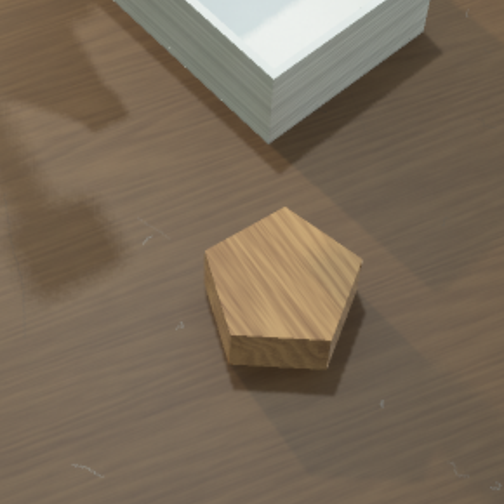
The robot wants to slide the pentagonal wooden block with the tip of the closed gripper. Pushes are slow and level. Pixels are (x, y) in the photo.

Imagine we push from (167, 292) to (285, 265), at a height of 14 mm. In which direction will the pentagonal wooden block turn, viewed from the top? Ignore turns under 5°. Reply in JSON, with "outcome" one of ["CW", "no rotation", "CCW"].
{"outcome": "CW"}
